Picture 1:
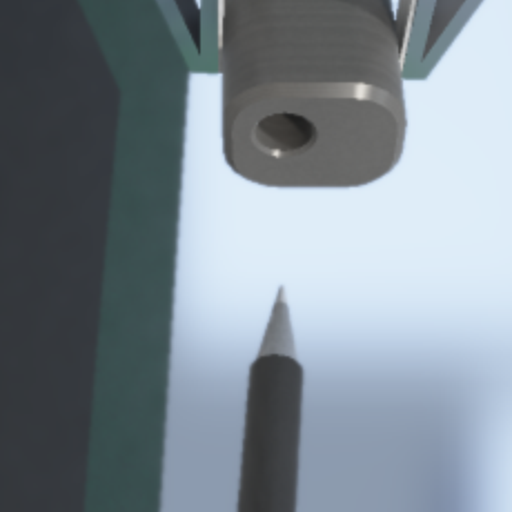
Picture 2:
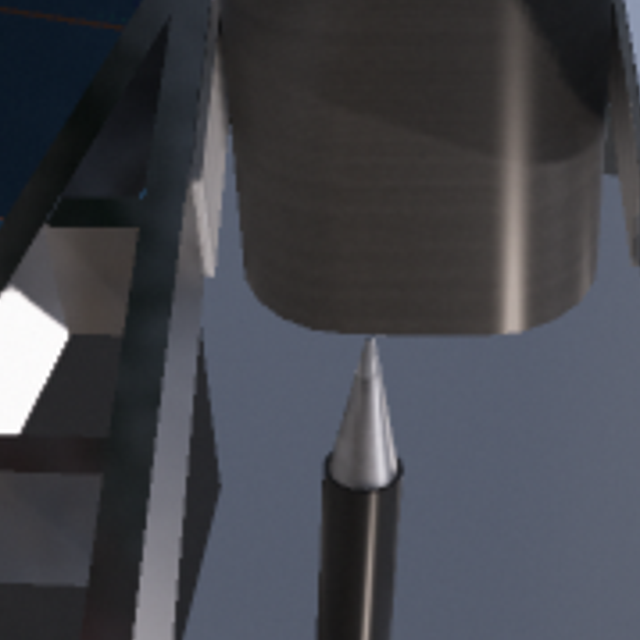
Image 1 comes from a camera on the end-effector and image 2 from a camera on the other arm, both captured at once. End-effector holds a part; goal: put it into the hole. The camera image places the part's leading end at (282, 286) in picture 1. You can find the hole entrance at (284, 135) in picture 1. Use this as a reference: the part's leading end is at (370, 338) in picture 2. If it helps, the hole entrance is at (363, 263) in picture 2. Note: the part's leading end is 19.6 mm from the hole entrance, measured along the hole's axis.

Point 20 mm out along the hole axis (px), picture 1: (287, 243)
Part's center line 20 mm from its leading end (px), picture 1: (274, 395)
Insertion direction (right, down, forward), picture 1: [0.02, -0.90, 0.43]
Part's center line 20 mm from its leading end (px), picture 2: (361, 499)
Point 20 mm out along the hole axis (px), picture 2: (370, 431)
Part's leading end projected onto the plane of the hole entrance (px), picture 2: (363, 173)
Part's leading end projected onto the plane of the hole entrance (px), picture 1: (279, 183)
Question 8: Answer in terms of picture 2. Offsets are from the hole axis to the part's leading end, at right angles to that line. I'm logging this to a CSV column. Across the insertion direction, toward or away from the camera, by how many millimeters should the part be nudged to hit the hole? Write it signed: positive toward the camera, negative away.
11.2
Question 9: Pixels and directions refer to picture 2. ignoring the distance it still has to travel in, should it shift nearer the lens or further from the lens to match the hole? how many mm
nearer the lens, 11.2 mm
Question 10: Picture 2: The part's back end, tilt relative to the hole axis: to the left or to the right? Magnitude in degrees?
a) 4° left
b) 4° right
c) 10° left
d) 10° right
a
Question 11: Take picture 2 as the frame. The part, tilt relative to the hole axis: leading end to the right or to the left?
Right
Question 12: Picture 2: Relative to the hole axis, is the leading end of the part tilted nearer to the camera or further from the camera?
Further
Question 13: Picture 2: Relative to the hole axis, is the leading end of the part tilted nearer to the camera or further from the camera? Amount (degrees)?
Further, 8°
